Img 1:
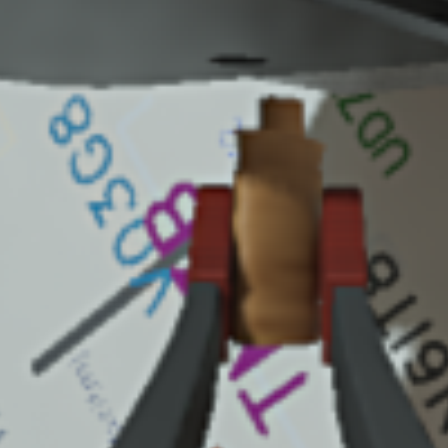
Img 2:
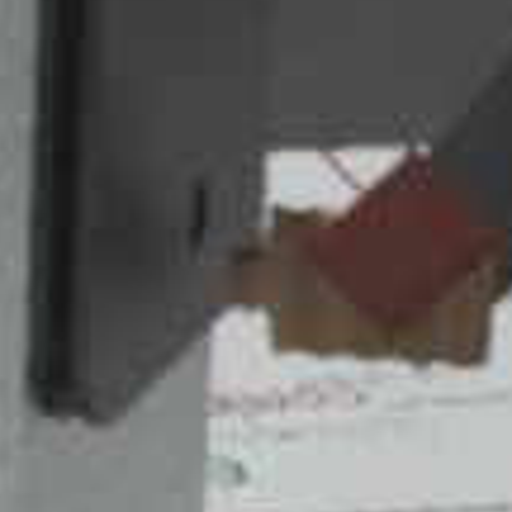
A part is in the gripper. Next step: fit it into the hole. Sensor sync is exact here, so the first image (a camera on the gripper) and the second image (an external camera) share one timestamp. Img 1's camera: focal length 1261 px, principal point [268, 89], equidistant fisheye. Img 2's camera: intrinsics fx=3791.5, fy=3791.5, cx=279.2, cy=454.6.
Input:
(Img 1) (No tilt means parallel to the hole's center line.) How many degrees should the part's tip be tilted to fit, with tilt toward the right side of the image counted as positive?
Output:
-2°
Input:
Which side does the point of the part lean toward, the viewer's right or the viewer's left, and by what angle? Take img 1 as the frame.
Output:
The viewer's right, 2°
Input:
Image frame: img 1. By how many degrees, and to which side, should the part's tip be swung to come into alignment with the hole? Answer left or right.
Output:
2 degrees, left
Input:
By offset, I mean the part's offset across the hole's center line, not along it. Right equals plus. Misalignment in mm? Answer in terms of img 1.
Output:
5.5 mm
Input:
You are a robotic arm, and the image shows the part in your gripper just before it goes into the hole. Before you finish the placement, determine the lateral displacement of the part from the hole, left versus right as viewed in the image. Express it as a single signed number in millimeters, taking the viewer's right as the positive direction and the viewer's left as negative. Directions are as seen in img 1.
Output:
+5.5 mm
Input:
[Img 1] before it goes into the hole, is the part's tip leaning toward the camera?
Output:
no
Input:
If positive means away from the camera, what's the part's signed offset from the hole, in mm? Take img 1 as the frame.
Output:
+6.0 mm
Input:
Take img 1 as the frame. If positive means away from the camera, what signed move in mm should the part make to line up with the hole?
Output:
-6.0 mm
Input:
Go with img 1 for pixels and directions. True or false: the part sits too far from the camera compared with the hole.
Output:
True
